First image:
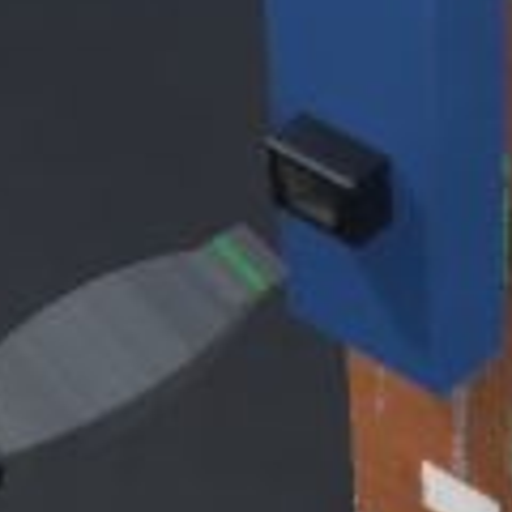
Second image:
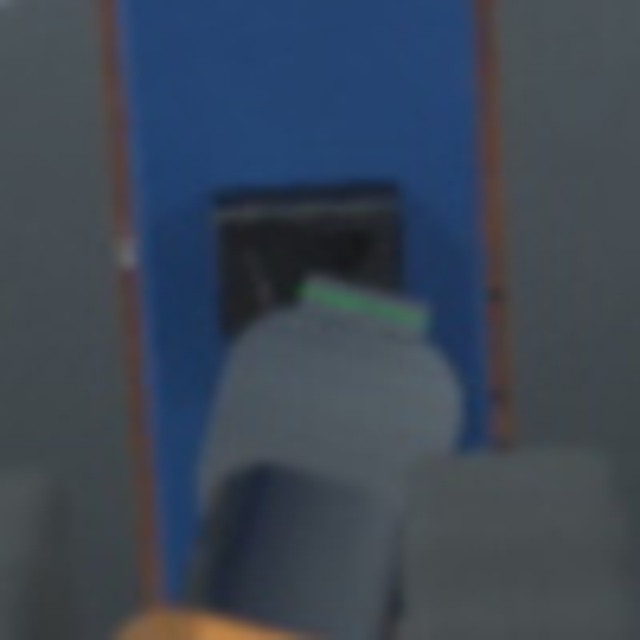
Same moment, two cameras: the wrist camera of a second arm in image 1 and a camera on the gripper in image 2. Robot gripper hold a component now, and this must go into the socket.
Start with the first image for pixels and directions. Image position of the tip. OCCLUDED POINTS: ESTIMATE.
[263, 259]
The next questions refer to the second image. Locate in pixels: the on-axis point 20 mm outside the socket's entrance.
[313, 365]
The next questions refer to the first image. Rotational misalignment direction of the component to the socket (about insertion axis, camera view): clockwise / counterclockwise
clockwise
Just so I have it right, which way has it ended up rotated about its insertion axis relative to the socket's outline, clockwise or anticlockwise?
Clockwise
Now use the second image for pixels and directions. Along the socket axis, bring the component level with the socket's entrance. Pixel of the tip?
[357, 273]
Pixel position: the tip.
[361, 321]
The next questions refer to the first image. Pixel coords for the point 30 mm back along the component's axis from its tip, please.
[46, 393]
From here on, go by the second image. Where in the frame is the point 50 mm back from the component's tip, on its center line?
[284, 621]
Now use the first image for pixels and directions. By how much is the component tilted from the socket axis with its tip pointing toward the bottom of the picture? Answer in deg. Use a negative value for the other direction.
+5
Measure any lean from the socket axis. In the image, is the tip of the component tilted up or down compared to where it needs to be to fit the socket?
down
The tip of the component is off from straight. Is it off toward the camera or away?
toward
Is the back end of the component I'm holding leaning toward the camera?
No.
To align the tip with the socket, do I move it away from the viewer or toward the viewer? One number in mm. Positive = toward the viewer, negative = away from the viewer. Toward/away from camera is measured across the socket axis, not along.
-1.9
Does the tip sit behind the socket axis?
no
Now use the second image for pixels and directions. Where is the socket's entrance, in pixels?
[310, 273]
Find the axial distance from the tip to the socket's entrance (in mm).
11.0 mm
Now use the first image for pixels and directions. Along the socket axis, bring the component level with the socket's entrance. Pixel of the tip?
[331, 208]
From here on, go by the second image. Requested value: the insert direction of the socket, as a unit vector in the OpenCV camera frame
[-0.02, -0.31, 0.95]
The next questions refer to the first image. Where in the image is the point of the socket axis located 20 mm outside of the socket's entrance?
[184, 288]
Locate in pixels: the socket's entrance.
[309, 195]
